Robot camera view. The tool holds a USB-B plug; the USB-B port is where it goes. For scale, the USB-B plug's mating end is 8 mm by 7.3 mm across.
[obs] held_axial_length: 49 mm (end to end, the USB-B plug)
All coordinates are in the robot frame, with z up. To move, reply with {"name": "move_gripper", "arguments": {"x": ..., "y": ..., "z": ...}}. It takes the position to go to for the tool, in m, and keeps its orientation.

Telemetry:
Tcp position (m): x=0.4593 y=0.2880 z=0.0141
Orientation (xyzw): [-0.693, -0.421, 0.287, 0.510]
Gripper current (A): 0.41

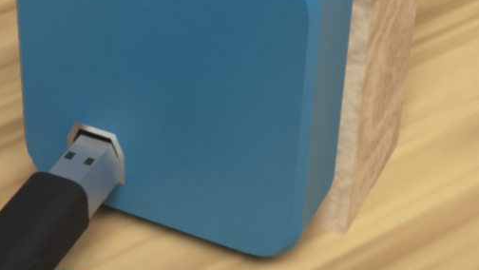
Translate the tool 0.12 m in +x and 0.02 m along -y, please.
{"name": "move_gripper", "arguments": {"x": 0.5793, "y": 0.2680, "z": 0.0141}}
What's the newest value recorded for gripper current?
0.41 A
